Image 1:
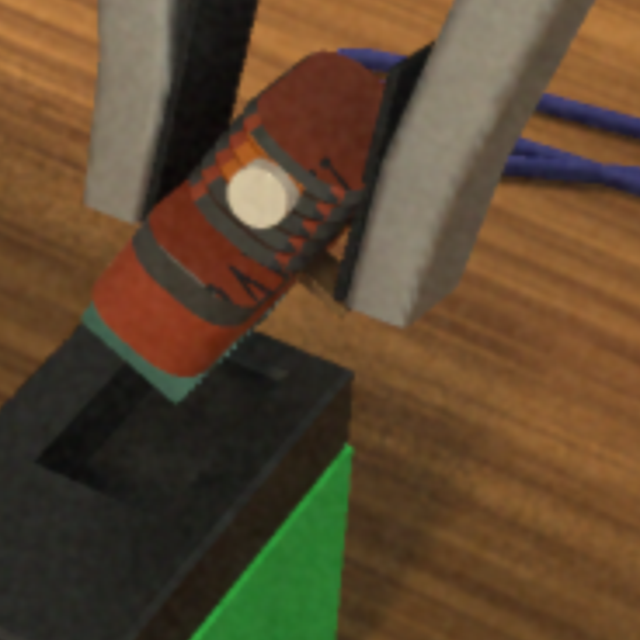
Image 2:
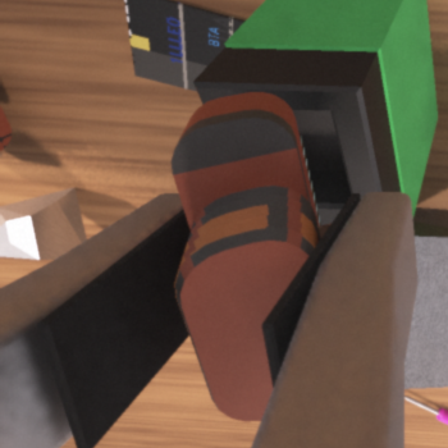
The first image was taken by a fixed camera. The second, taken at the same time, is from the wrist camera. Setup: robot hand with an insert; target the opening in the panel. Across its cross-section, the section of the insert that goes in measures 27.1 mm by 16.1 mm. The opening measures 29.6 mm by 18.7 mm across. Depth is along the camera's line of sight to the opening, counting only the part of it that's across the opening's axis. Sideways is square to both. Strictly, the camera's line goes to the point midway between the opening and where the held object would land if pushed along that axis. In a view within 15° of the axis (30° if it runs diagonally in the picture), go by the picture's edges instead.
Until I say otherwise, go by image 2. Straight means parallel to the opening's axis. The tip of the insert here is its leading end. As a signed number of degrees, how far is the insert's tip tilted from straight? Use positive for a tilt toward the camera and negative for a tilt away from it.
-28°
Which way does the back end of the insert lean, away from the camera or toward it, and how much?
Toward the camera, 28 degrees.
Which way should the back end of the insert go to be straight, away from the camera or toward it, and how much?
Away from the camera, 28 degrees.
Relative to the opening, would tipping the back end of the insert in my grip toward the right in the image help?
No
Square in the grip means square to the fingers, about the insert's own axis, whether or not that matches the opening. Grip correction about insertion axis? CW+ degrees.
+3°
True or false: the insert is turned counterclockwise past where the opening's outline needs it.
True
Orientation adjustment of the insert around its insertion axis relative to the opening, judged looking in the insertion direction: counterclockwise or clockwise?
clockwise
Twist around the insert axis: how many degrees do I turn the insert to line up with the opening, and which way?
2°, clockwise
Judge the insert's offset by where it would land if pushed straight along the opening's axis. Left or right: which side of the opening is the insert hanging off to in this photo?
left
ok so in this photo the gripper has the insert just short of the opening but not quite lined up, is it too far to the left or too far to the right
too far to the left
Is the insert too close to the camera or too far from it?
Too close
